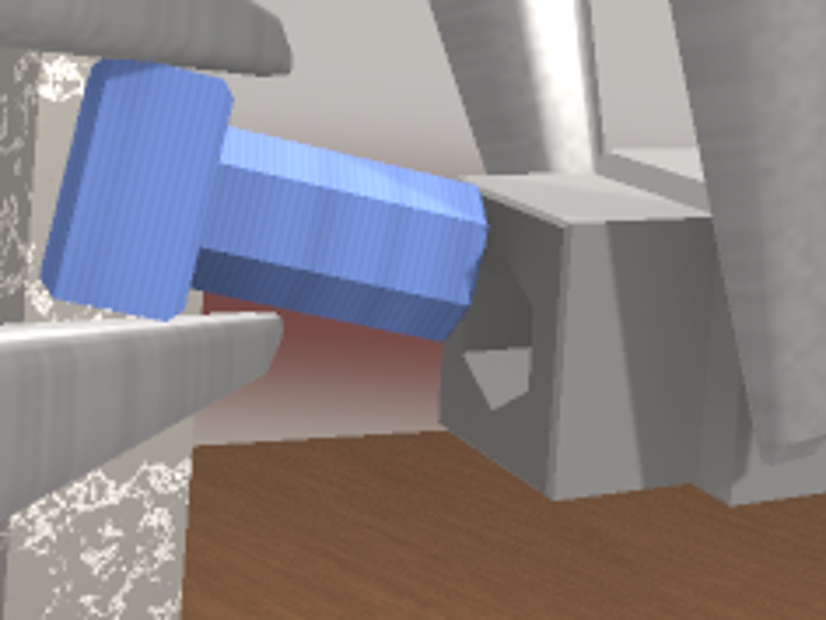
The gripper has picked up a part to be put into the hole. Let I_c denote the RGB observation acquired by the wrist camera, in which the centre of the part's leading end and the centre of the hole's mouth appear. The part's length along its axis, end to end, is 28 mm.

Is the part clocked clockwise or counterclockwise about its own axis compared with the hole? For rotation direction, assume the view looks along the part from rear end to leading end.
counterclockwise

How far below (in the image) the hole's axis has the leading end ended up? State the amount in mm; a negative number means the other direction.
-4.9

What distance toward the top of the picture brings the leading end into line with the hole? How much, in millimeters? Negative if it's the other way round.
-4.9

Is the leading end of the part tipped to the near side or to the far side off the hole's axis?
near side

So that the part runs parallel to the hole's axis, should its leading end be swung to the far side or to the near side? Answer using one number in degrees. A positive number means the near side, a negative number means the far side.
-13

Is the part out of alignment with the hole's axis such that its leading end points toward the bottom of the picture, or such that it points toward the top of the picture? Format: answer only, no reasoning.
down

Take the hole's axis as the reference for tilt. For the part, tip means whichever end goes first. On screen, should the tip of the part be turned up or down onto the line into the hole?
up

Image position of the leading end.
x=465, y=264

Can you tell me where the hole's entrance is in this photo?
x=496, y=331

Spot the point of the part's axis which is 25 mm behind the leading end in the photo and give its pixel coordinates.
x=112, y=185

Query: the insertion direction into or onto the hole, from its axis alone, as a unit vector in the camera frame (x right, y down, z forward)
[0.87, -0.02, 0.50]

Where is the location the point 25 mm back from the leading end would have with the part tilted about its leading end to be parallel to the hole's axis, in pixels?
x=116, y=284

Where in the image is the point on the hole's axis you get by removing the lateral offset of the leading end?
x=472, y=333

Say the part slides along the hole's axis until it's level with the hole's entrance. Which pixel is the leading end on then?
x=489, y=263
